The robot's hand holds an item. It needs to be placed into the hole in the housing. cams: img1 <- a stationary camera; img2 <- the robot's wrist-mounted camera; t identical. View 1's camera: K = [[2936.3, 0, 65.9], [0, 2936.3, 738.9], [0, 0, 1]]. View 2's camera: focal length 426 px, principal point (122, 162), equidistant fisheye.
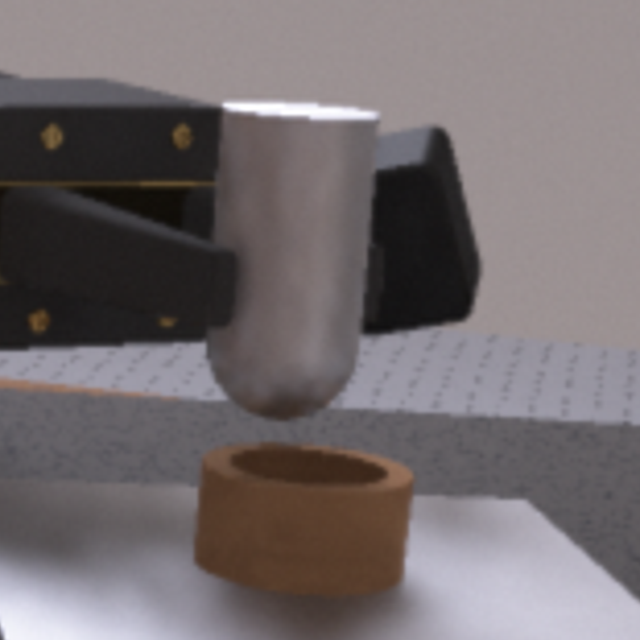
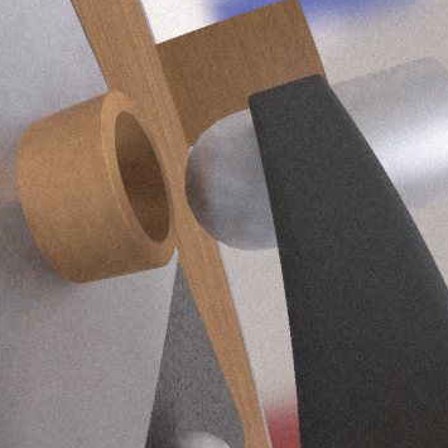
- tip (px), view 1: (276, 417)
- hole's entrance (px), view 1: (308, 466)
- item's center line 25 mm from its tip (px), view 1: (286, 297)
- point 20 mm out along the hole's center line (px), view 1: (317, 371)
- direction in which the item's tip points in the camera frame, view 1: [-0.06, 0.96, 0.28]
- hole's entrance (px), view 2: (144, 176)
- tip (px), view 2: (189, 197)
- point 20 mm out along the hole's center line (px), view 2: (224, 152)
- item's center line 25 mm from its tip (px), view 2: (293, 169)
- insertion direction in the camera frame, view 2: [-0.90, 0.28, 0.33]
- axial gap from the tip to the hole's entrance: 9.2 mm
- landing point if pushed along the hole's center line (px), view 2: (153, 207)
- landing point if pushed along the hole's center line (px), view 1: (272, 461)
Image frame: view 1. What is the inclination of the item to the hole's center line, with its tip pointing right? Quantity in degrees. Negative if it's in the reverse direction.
1
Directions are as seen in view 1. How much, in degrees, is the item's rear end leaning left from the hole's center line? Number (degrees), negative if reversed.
1
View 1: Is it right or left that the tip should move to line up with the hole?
right
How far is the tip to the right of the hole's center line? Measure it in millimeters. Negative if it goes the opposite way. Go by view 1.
-7.4
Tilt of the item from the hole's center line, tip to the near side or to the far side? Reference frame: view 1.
near side
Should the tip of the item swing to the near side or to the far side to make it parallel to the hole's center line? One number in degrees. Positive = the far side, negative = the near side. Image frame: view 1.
2
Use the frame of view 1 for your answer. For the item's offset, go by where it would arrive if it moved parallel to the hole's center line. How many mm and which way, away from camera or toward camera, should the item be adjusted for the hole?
2.1 mm toward the camera.
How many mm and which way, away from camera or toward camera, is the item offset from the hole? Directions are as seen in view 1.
2.1 mm away from the camera.
